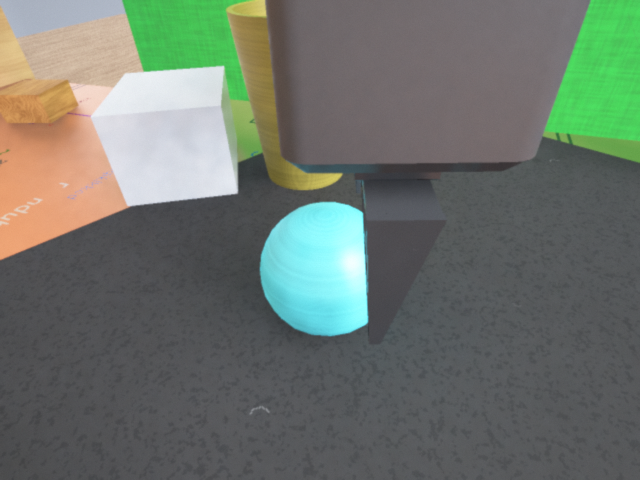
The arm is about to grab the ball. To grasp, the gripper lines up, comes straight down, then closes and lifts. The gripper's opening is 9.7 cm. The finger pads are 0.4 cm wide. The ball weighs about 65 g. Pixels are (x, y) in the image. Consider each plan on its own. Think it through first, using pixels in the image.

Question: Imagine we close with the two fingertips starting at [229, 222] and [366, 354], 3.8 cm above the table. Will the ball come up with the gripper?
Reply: Way in: clear.
The fingers overlap it by 1.3 cm from their tips.
They meet a corner or a slope.
That's too steep for friction to hold.
Answer: No

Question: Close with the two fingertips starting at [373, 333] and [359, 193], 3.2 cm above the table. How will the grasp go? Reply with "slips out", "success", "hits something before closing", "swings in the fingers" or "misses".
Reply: Way in: clear.
The fingers overlap it by 2.2 cm from their tips.
They meet a corner or a slope.
That's too steep for friction to hold.
Answer: slips out

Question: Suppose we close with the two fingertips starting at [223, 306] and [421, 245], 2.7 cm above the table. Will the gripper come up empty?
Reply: Way in: clear.
The fingers overlap it by 3.2 cm from their tips.
Width at the pads: 5.9 cm
Once gripped, the pads press on it head-on.
Weight: about 65 g
Center of mass: [326, 268], 0.2 cm horizontally from the middle of where it's gripped
The pads can hold that.
Answer: No.

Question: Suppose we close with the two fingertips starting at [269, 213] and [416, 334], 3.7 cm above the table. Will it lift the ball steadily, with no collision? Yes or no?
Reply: Way in: clear.
The fingers overlap it by 2.2 cm from their tips.
Width at the pads: 5.7 cm
Once gripped, the pads press on it about 15° from head-on.
Weight: about 65 g
Center of mass: [326, 268], 0.2 cm horizontally from the middle of where it's gripped
The pads can hold that.
Answer: Yes

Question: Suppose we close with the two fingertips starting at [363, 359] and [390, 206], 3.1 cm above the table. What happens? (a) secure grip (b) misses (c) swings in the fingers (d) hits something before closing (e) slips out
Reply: Way in: clear.
The fingers overlap it by 1.8 cm from their tips.
They meet a corner or a slope.
That's too steep for friction to hold.
Answer: e
